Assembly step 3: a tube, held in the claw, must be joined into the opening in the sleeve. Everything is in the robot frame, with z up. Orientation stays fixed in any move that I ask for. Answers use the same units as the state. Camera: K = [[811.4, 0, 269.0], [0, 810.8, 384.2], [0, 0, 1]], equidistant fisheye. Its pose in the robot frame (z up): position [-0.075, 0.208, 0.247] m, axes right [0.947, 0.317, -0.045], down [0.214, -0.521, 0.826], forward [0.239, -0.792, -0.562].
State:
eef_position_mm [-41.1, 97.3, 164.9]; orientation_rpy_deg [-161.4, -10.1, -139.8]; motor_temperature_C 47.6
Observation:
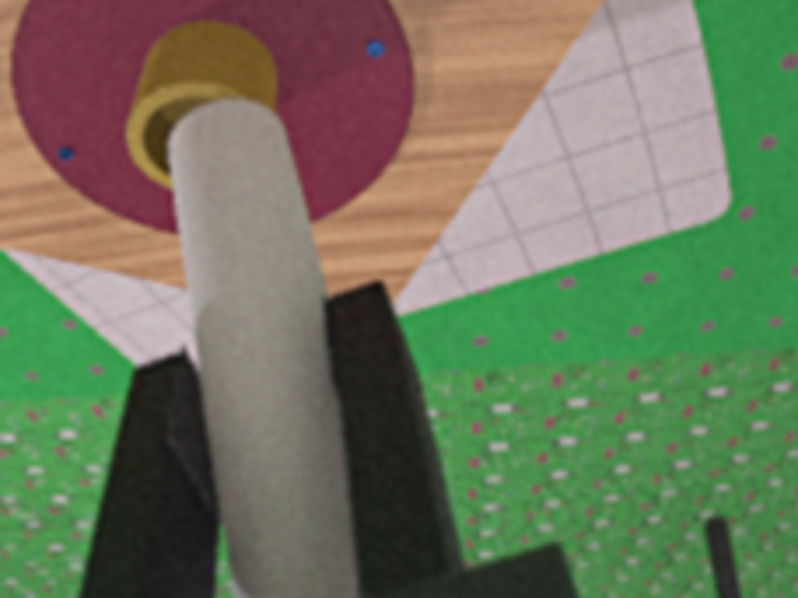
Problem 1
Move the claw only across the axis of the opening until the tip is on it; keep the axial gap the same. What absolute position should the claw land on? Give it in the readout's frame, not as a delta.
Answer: [-46.6, 92.5, 164.9]
